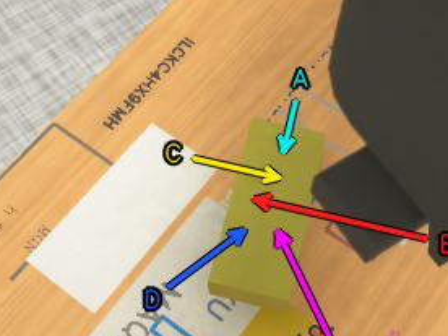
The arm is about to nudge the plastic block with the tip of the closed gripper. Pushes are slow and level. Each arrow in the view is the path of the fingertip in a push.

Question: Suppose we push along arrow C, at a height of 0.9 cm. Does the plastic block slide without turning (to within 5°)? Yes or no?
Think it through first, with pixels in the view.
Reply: The push goes from (194, 158) to (278, 177).
In the view, it goes mostly right.
The center of mass is at (268, 211).
The push's line passes above the center of mass.
Pushing right, above the center of mass, turns it clockwise.
Answer: No
